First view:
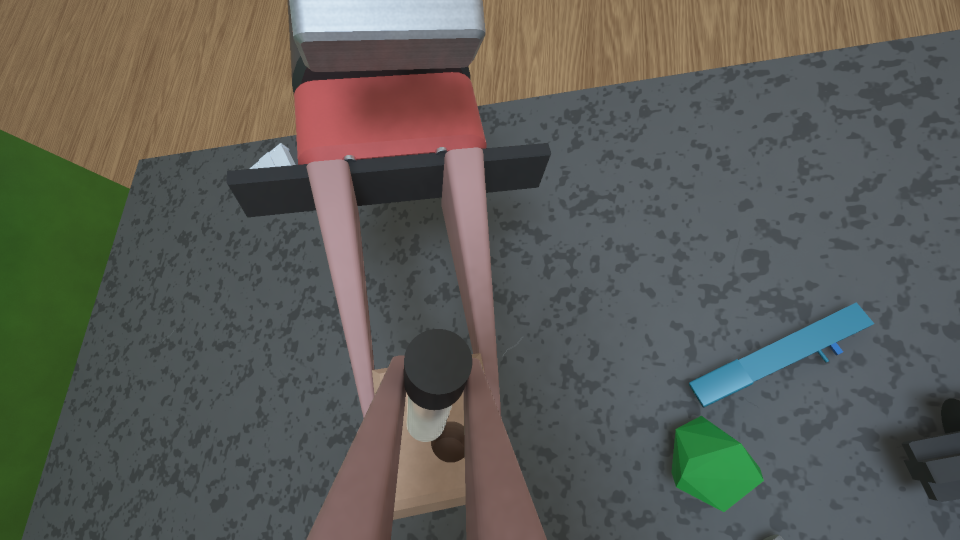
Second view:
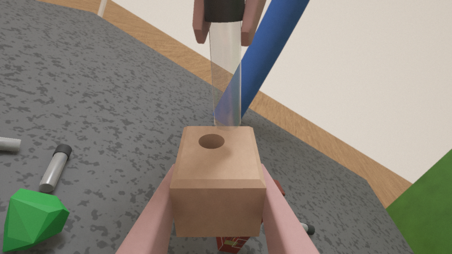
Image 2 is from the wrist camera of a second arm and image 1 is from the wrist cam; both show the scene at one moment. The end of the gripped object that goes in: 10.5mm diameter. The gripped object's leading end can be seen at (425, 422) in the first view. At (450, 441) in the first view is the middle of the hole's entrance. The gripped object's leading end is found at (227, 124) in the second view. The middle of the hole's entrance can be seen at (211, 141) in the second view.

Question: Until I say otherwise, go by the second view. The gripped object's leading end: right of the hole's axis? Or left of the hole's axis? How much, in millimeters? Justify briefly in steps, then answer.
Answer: Tip at (227, 124), hole at (211, 141)
Gap along the axis ≈ 10.9 mm
Pushed straight in, it lands at (227, 146)
Its miss has a component of 15.4 px right
Scale that way ≈ 2.31 px/mm
Offset = 15.4 / 2.31 = 6.7 mm
Answer: 6.7 mm right

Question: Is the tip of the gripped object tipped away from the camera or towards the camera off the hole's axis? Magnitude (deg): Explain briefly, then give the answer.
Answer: If it were straight, the gripped object would be seen about 59° from end-on
It's seen about 60° from end-on
Its rear end leans 60 - 59 = 1° away from the camera, so its tip points towards the camera
Answer: 1 degree towards

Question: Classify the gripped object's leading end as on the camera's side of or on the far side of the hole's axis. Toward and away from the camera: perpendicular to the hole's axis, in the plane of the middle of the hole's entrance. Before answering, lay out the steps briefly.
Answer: Tip at (227, 124), hole at (211, 141)
Gap along the axis ≈ 10.9 mm
Pushed straight in, it lands at (227, 146)
Its miss has a component of 5.5 px towards the camera
Scale that way ≈ 1.35 px/mm
Offset = 5.5 / 1.35 = 4.1 mm
Answer: camera's side

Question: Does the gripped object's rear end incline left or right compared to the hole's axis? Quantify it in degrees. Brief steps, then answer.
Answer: Tip at (227, 124)
30 mm back along its center line: (225, 47)
If it were straight, that would be at (229, 47)
The difference has a component of 4.2 px left
At about 2.99 px/mm, that's 4.2 / 2.99 = 1.4 mm
Its rear end leans asin(1.4 / 30) = 3° that way, so its tip points right
Answer: 3 degrees left

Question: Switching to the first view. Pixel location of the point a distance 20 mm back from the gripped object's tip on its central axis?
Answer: (429, 403)

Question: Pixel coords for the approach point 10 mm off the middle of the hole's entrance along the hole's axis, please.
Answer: (452, 434)

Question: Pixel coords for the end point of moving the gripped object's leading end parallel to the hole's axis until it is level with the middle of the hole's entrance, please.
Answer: (425, 431)

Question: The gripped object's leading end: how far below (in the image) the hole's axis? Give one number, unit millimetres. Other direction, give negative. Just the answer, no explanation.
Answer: -2.7
